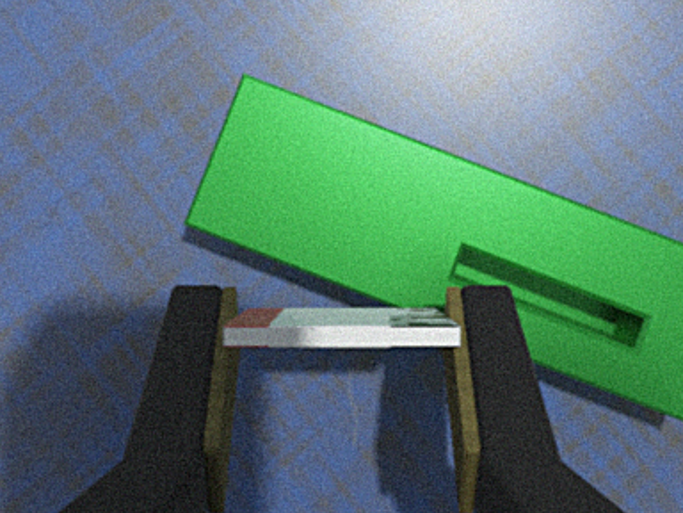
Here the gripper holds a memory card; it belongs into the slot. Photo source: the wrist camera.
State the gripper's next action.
Tilt the memory card's back end 4 deg toward the bottom of the picture, pivoting on its leading end. Roll it 21 deg clockwise, as seen from its back end. Move the memory card 28.2 mm to the right and 1.5 mm toward the top of the picture. Then guide it straight in.
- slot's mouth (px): (549, 298)
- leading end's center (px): (341, 316)
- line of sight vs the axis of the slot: 12 deg
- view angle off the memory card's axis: 3 deg

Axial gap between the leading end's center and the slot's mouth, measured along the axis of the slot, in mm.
Hard to tell when looking along the axis: probably 2 to 19 mm. A look from the side would settle it.
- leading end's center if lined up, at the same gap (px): (559, 305)
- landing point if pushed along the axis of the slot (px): (341, 309)
